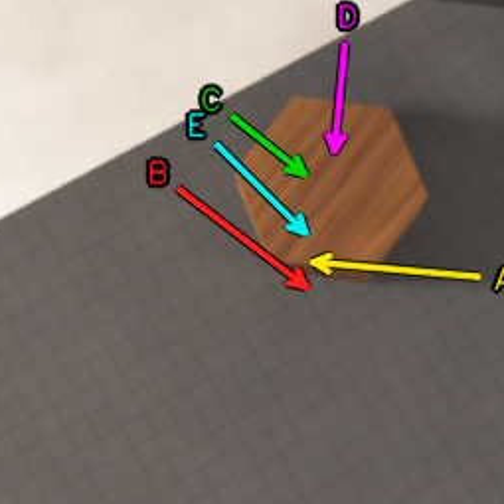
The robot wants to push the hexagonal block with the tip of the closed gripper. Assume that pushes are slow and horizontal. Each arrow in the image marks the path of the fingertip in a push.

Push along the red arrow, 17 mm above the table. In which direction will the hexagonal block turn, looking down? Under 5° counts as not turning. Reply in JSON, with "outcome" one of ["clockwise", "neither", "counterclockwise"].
{"outcome": "counterclockwise"}
